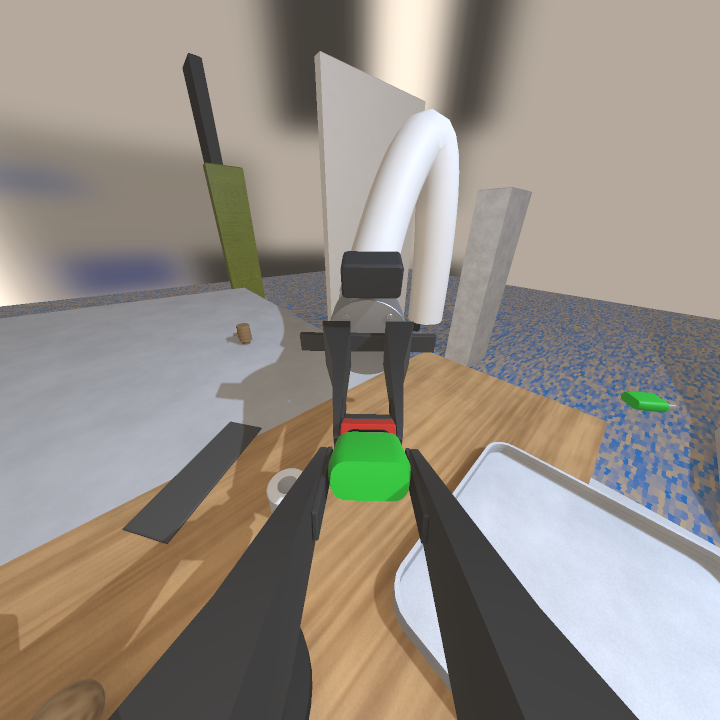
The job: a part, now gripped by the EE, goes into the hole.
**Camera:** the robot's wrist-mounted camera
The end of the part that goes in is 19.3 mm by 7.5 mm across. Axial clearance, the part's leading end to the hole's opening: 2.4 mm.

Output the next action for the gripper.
It's lined up and straight, so push it straight in.
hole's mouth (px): [368, 438]
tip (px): [367, 440]
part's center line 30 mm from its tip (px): [369, 470]
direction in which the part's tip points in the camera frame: [0.02, 0.01, 1.00]
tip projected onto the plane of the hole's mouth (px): [367, 438]
